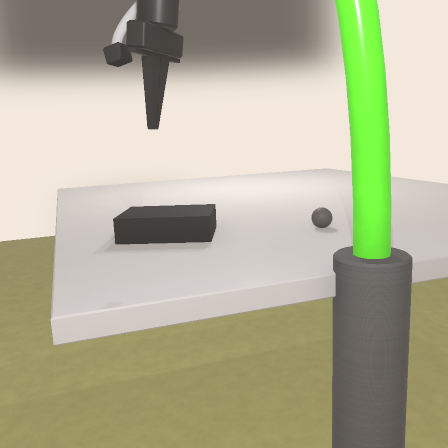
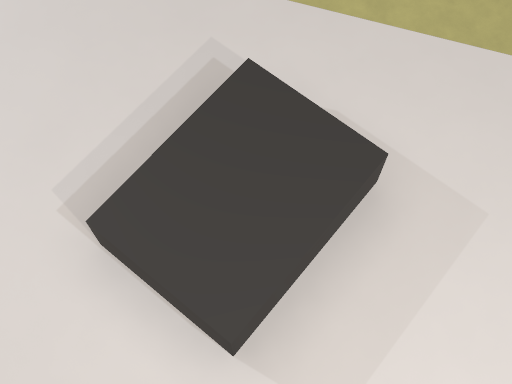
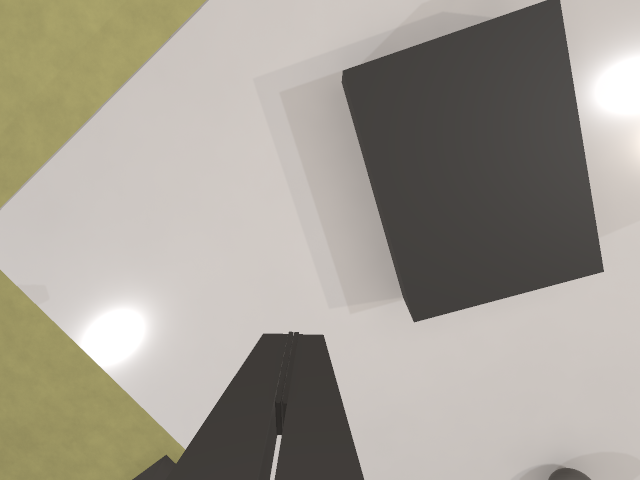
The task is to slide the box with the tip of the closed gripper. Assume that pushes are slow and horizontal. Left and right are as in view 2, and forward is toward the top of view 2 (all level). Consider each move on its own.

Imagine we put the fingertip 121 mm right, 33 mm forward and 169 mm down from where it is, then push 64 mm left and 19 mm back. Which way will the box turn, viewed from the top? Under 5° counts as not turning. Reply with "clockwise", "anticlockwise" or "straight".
anticlockwise

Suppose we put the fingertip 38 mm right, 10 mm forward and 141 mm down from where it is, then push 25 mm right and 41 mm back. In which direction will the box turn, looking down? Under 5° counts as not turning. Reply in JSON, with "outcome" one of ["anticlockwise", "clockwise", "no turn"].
{"outcome": "no turn"}

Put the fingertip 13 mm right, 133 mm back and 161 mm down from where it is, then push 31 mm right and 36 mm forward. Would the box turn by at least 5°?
No.

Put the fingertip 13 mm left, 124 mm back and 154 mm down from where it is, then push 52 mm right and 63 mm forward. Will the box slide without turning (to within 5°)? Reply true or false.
false

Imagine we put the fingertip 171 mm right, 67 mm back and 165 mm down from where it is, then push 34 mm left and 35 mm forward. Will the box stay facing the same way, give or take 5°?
No

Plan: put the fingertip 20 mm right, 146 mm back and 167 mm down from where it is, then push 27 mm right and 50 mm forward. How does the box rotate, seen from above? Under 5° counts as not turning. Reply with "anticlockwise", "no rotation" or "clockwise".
no rotation

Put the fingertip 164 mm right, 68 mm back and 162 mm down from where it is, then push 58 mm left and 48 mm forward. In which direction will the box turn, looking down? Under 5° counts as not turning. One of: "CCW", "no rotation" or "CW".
CCW
